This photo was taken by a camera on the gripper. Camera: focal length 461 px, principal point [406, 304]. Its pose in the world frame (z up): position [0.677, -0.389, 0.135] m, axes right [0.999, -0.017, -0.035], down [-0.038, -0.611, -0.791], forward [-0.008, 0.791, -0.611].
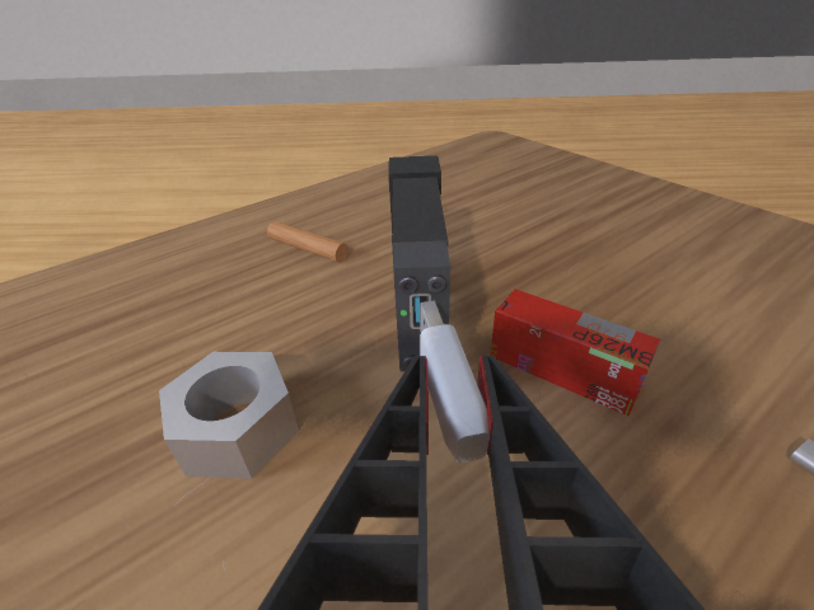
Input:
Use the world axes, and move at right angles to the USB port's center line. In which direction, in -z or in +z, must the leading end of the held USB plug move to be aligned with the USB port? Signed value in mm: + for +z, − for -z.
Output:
-1.7
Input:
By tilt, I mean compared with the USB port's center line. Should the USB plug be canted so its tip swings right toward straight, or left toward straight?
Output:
Right
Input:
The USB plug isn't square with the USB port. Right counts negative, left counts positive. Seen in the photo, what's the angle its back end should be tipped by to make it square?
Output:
10°
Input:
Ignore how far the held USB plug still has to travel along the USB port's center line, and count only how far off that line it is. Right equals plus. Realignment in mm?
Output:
-2.0 mm
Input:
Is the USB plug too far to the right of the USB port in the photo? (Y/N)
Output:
Y
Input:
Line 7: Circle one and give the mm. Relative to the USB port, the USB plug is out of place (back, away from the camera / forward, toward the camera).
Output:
Forward, toward the camera, 1.6 mm
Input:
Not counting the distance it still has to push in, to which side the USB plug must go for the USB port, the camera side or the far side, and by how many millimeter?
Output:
To the far side, 1.6 mm.
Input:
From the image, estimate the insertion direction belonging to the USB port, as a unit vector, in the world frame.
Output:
[0.00, 1.00, 0.00]
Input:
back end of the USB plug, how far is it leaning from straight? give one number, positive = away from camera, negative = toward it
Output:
+5°
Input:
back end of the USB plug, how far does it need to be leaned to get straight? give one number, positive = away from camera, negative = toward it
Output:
-5°
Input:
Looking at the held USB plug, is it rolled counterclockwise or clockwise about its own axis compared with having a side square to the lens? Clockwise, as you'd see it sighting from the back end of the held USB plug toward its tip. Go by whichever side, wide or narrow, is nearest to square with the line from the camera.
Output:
Clockwise
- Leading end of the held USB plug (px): [427, 315]
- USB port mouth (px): [420, 311]
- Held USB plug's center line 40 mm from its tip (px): [464, 424]
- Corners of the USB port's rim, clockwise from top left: [412, 296], [428, 295], [428, 326], [413, 327]
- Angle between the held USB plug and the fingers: 16 degrees
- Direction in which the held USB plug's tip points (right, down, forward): [-0.20, -0.65, 0.73]
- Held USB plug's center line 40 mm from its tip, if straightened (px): [435, 420]
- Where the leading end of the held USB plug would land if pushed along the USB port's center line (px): [426, 307]
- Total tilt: 11 degrees
